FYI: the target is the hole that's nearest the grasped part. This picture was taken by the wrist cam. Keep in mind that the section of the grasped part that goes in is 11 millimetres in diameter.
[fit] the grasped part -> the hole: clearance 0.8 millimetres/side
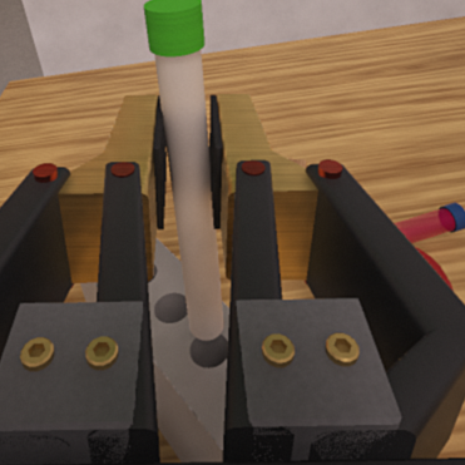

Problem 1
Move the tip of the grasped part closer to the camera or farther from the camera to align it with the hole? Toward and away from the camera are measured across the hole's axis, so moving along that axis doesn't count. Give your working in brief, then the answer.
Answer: Tip at (206, 326), hole at (209, 349)
Gap along the axis ≈ 3.3 mm
Pushed straight in, it lands at (208, 333)
Its miss has a component of 15.5 px farther from the camera
Scale that way ≈ 2.8 px/mm
Offset = 15.5 / 2.8 = 5.5 mm
=> Closer

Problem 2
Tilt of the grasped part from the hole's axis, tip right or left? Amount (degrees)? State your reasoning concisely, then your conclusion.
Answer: Tip at (206, 326)
50 mm back along its center line: (193, 202)
If it were straight, that would be at (185, 203)
The difference has a component of 8.3 px right
At about 3.65 px/mm, that's 8.3 / 3.65 = 2.3 mm
Its top leans asin(2.3 / 50) = 3° that way, so its tip points left
=> 3° left
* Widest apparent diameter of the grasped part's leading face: 31 px
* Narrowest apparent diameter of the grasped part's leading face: 27 px
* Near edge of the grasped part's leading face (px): (209, 340)
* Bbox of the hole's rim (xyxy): [189, 331, 229, 368]
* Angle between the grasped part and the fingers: 90°
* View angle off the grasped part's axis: 38°
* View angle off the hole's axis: 37°
